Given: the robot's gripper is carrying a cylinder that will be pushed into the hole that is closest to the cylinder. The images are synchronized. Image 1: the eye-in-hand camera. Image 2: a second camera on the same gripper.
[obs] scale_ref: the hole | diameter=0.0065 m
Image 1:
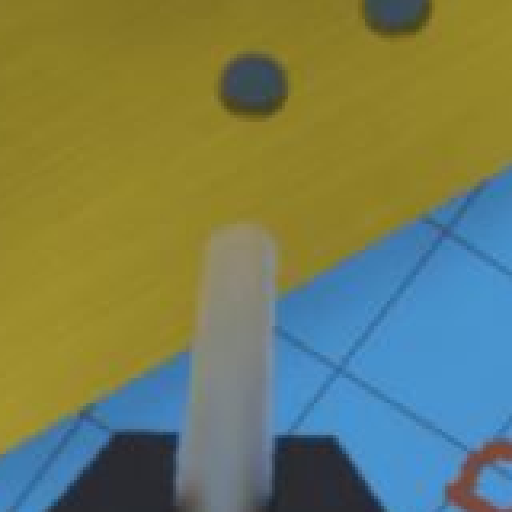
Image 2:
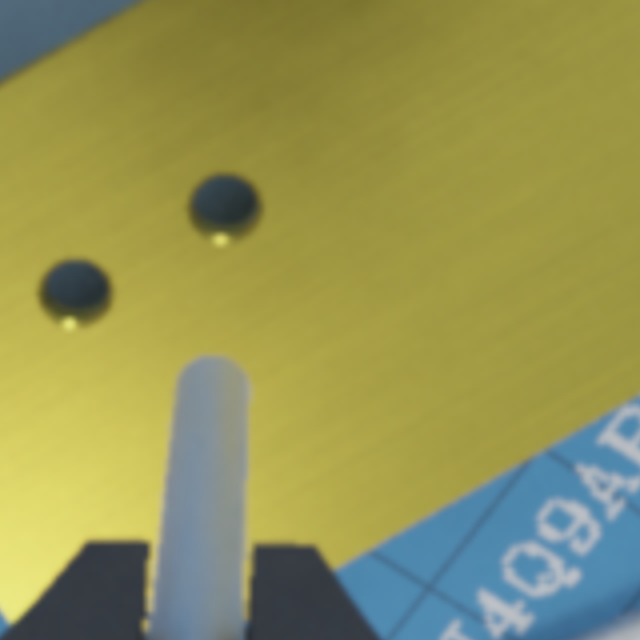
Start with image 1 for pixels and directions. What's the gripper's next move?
It's lined up and straight, so push it straight in.
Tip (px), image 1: [240, 255]
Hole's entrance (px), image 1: [253, 86]
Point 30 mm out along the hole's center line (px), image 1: [244, 206]
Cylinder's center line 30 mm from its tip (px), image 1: [225, 464]
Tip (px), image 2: [212, 389]
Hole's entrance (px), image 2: [225, 207]
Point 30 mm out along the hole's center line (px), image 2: [216, 335]
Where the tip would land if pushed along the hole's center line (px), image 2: [225, 208]
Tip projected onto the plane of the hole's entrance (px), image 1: [253, 85]
